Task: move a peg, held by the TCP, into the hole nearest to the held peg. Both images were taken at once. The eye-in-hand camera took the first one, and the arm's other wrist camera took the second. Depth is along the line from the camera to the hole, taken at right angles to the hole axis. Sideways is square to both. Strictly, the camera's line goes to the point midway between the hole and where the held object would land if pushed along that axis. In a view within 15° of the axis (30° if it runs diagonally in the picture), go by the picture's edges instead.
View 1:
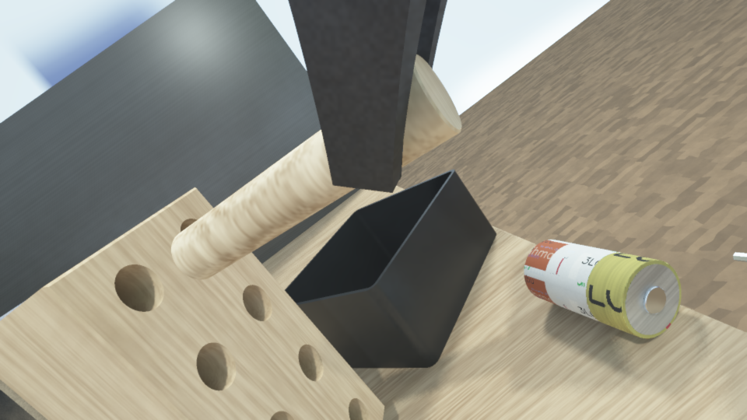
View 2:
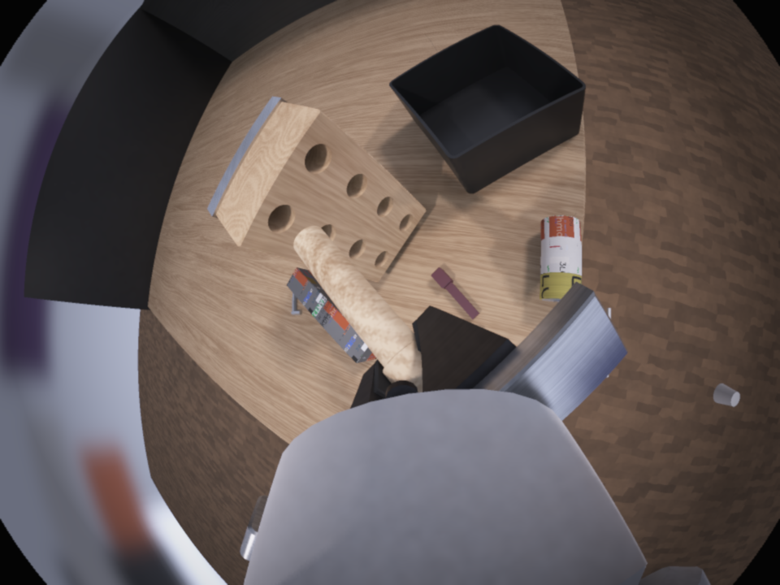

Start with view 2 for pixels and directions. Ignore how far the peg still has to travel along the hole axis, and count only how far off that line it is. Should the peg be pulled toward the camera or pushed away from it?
pulled

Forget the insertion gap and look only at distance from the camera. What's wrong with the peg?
Too far from the camera.

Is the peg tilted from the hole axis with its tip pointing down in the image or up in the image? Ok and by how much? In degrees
Up, 8 deg

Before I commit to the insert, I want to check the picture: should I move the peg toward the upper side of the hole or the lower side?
Move it toward the lower side in the picture.

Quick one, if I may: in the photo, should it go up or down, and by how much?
Down, 1.3 mm

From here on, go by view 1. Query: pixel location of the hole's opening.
[140, 287]

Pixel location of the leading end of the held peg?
[192, 257]

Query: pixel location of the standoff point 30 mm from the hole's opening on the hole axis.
[203, 243]

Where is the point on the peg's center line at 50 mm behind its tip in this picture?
[309, 179]

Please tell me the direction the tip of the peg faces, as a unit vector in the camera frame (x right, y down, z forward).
[-0.78, 0.44, 0.45]

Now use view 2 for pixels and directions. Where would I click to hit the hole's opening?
[281, 219]

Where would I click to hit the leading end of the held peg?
[306, 237]

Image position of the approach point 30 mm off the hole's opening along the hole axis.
[311, 245]

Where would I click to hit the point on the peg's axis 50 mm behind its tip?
[367, 313]

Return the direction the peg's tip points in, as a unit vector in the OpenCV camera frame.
[-0.62, -0.68, 0.40]

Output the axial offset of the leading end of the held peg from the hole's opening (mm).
22.8 mm

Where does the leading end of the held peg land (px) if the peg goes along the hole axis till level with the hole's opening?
[284, 218]

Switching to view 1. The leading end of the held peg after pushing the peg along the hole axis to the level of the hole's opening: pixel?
[145, 289]
